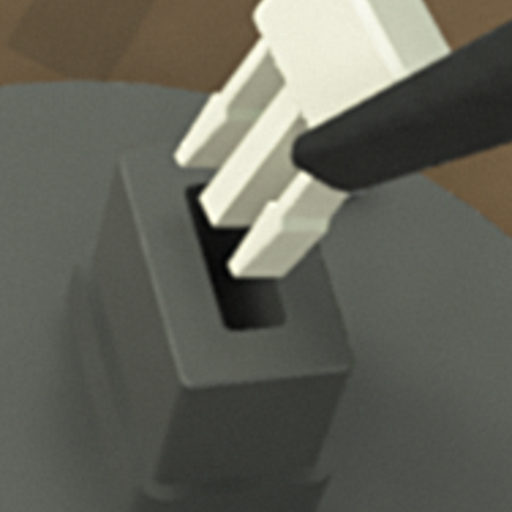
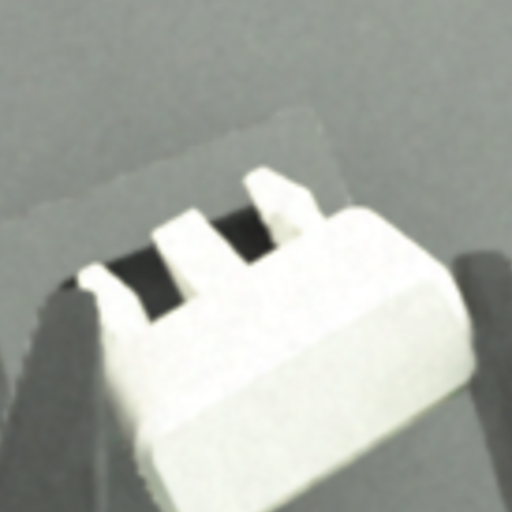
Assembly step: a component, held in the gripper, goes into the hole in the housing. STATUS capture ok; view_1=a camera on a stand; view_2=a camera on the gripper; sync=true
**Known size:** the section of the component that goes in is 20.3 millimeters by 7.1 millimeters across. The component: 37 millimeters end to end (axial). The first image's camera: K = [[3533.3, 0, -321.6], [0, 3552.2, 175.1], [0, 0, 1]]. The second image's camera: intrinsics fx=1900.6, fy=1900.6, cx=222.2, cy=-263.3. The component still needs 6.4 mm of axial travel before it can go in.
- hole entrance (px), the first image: [234, 254]
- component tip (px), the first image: [228, 214]
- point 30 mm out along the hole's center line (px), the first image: [282, 101]
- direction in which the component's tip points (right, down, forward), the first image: [-0.38, 0.64, 0.67]
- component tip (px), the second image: [189, 256]
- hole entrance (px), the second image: [178, 282]
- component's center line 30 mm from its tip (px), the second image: [288, 372]
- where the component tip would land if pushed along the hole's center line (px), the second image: [187, 259]
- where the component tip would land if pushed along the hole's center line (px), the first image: [219, 246]
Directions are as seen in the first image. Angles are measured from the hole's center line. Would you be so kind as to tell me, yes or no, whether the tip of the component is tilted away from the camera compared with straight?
No
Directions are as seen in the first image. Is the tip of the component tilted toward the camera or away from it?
toward
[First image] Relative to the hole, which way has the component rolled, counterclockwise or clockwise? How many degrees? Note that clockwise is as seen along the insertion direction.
counterclockwise, 8°
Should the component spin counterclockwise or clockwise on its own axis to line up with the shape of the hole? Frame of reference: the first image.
clockwise
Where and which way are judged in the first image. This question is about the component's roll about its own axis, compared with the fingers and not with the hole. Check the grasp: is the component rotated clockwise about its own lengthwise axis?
no
